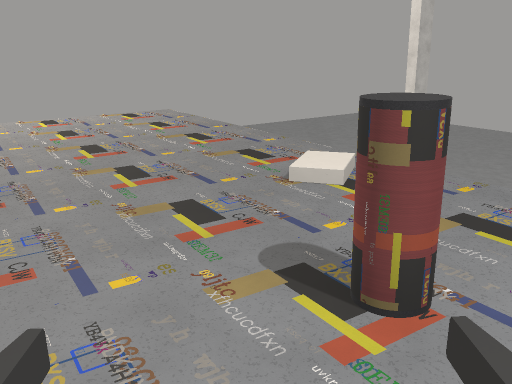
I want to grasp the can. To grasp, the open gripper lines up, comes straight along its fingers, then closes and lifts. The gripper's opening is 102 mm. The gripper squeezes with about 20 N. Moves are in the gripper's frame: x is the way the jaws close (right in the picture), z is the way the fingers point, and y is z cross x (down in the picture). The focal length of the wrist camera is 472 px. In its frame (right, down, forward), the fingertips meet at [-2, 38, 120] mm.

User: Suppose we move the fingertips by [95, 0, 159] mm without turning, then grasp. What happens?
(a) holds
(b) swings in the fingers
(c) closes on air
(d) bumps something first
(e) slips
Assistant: e

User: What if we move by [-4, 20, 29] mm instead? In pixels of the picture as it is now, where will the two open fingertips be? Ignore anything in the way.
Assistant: [78, 345] and [391, 336]

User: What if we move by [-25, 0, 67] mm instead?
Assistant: [50, 245] and [312, 238]

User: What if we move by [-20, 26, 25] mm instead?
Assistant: [26, 373] and [346, 363]

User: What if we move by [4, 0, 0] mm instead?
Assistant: [65, 347] and [465, 335]

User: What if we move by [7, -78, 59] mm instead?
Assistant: [108, 31] and [419, 26]
